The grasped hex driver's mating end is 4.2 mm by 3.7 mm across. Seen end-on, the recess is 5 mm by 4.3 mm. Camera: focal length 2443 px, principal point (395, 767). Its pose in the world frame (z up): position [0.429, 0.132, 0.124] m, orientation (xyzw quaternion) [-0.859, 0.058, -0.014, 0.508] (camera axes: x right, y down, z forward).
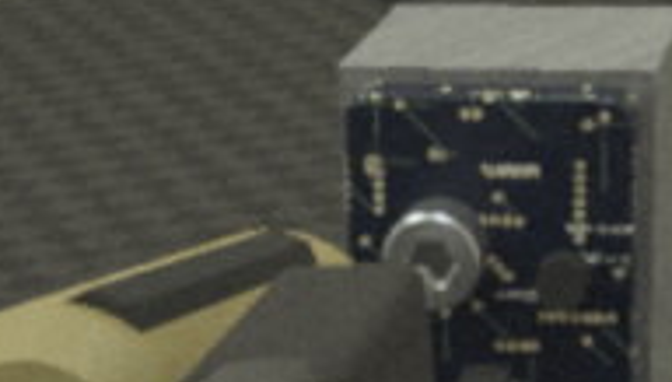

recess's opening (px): (430, 263)
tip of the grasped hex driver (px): (418, 284)
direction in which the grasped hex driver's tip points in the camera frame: [0.26, -0.30, 0.92]
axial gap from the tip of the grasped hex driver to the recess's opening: 6.5 mm
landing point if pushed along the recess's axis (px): (430, 265)

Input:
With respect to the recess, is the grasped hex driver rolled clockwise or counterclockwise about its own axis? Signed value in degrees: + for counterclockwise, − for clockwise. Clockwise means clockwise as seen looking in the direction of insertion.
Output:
4

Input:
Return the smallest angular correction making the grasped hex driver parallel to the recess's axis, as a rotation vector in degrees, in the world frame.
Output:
[10, -3, 3]

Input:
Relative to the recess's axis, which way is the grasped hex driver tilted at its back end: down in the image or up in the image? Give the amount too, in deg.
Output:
Unclear from this view: somewhere between 45° up and 11° down. A closer look or another angle would help.

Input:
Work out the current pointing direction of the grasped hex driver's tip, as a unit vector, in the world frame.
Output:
[0.36, 0.92, -0.19]

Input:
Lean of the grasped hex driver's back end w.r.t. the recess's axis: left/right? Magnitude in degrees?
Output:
Hard to tell from this view: probably between 38° left and 17° right. I'd look again from closer, or from another side.
